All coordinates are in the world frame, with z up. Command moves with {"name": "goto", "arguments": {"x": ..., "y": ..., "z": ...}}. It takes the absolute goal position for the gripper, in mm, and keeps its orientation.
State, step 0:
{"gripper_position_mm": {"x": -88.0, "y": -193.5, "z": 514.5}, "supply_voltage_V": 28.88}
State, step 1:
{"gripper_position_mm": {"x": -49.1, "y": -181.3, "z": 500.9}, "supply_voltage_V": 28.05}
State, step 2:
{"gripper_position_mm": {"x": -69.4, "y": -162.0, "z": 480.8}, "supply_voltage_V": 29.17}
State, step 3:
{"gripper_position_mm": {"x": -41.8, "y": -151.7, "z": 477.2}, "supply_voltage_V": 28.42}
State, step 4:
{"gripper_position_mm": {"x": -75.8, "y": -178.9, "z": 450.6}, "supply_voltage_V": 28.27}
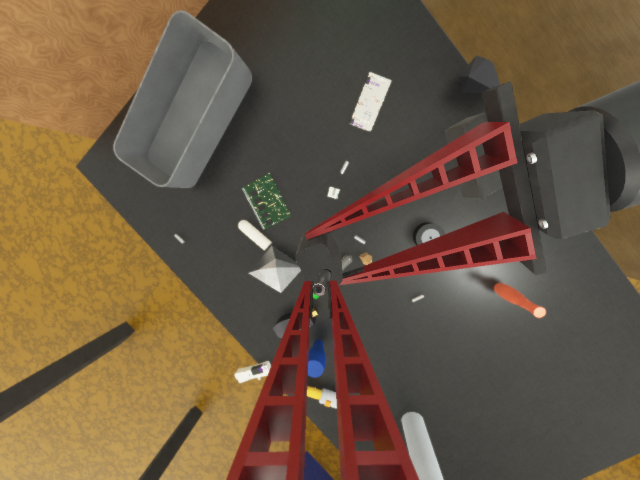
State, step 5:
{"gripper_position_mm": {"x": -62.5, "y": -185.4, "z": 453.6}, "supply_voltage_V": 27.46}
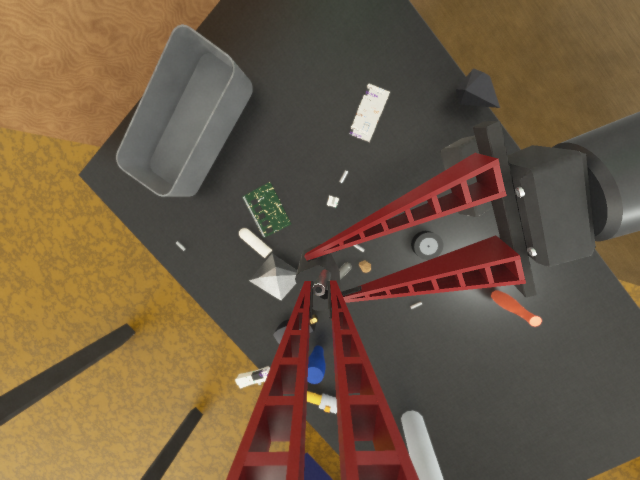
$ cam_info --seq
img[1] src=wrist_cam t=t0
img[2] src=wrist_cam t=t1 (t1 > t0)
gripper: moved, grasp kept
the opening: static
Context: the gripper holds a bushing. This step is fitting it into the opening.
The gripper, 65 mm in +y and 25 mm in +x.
{"name": "goto", "arguments": {"x": -37.5, "y": -120.4, "z": 453.6}}
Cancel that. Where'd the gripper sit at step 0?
{"x": -88.0, "y": -193.5, "z": 514.5}
